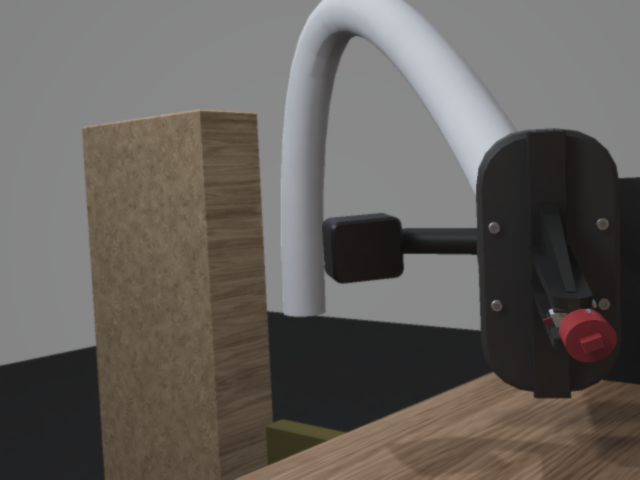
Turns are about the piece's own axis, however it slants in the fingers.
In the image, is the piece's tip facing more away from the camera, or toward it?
toward

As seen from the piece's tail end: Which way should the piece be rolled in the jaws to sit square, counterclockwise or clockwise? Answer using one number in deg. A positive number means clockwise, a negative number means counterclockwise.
-20
